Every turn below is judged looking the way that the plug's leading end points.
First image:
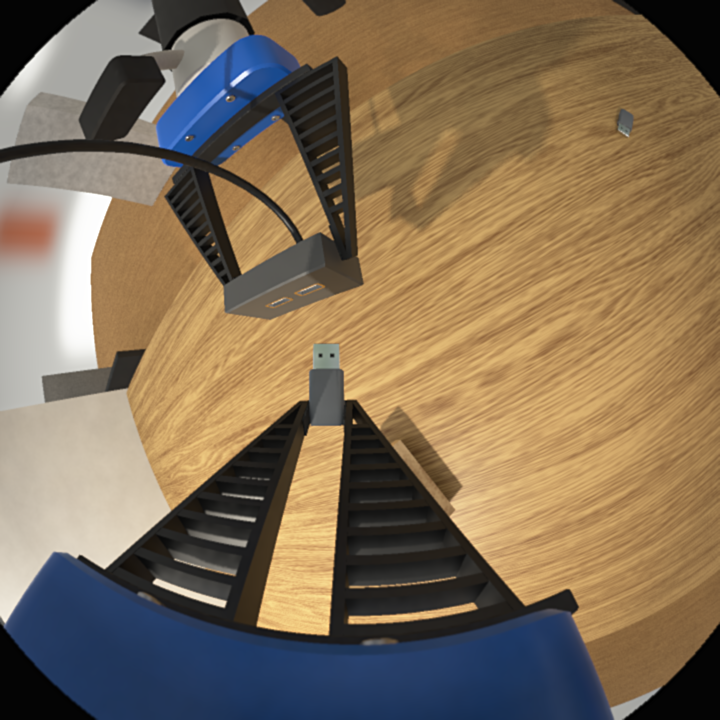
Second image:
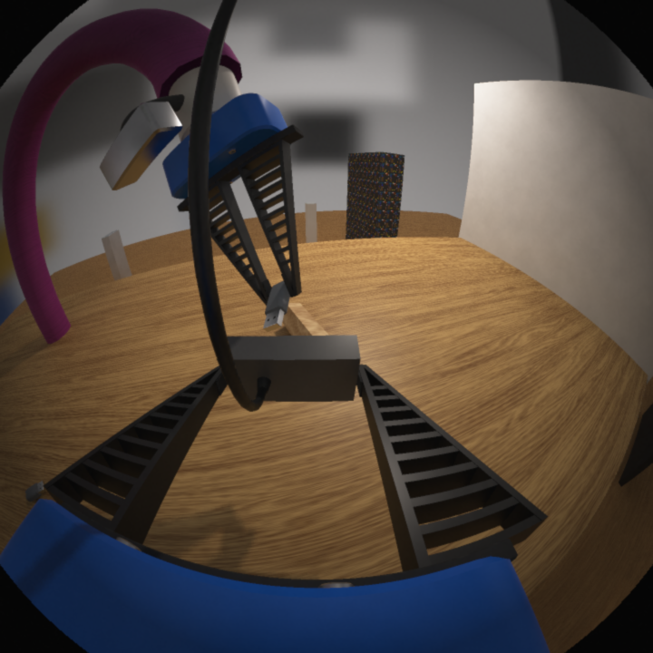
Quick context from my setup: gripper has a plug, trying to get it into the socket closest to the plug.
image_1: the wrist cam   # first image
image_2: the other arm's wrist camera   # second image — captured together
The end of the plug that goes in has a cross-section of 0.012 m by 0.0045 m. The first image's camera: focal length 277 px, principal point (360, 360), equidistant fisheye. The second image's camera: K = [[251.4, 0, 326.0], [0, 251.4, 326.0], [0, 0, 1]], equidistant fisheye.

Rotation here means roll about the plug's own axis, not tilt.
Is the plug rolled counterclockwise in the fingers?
no
